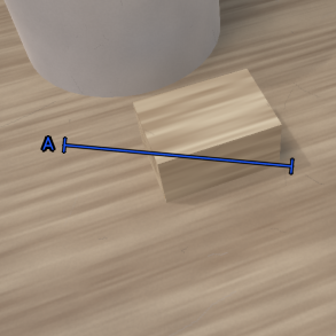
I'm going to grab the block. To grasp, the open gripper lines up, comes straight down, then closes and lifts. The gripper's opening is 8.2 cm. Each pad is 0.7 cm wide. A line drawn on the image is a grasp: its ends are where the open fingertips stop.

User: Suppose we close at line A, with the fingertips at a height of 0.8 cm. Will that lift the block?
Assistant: No
